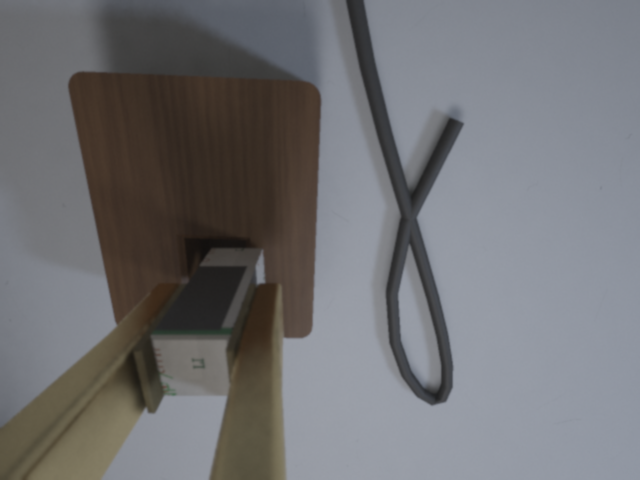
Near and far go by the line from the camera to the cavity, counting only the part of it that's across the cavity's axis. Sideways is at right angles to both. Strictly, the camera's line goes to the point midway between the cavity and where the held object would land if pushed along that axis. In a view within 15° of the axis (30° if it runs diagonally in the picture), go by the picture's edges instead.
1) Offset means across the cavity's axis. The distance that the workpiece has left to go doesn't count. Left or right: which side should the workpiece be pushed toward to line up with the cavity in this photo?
left
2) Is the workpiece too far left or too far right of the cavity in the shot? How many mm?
Right, 8.2 mm
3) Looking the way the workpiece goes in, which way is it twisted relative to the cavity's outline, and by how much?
Counterclockwise, 2°
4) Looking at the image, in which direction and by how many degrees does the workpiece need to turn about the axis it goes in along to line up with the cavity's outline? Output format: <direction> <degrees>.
clockwise 2
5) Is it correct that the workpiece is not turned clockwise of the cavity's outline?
Yes
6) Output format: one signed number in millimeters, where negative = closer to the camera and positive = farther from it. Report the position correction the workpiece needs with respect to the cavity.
4.9
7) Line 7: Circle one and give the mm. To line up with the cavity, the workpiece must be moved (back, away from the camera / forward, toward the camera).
Back, away from the camera, 4.9 mm
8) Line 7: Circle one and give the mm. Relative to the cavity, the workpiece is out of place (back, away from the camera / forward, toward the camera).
Forward, toward the camera, 4.9 mm
